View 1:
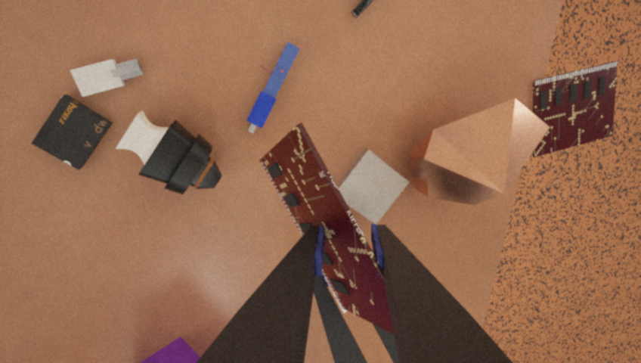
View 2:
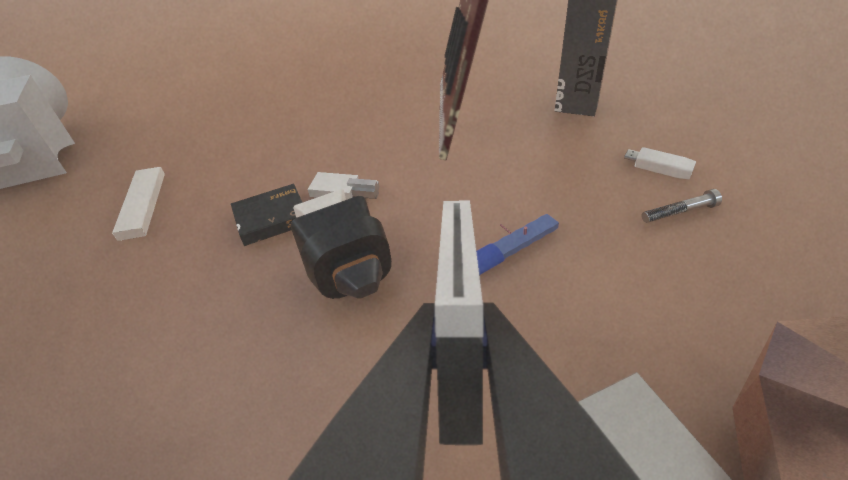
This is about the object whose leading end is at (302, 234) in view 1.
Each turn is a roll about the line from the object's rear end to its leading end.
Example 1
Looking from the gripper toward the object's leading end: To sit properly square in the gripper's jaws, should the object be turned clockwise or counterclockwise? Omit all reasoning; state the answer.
Clockwise
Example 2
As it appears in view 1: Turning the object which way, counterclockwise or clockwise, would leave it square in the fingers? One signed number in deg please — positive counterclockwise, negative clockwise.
-30
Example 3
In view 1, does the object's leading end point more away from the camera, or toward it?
Away
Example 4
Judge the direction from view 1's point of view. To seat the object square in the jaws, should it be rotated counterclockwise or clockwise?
Clockwise
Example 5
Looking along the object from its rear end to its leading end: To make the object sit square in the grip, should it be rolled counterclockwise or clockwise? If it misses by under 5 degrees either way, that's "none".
Clockwise
